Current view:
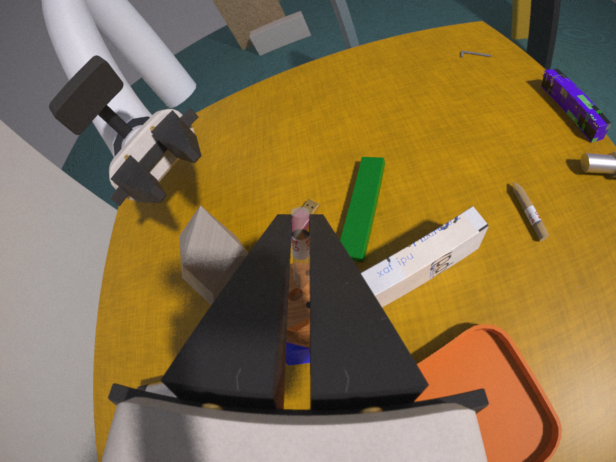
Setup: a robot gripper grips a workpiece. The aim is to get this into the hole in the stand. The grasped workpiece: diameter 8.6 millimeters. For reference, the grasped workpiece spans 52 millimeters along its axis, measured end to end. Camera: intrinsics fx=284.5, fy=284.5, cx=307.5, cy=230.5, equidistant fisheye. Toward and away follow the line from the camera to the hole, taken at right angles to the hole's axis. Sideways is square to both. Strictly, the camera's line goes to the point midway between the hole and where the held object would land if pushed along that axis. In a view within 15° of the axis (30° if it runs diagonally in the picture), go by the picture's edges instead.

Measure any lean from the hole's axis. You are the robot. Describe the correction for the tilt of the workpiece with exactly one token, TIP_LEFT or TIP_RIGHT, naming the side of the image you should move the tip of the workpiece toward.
TIP_RIGHT

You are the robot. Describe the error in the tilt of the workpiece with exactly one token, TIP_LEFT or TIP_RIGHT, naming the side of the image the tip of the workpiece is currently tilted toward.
TIP_LEFT
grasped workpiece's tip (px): (301, 287)
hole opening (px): (295, 294)
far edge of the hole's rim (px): (292, 289)
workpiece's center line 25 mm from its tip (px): (301, 255)
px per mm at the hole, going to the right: 1.7
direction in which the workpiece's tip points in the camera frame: [0.00, 0.80, 0.60]
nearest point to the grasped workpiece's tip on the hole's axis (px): (293, 291)
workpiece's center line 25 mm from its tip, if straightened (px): (283, 260)
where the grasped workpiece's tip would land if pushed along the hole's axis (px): (303, 290)
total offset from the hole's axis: 5.4 mm
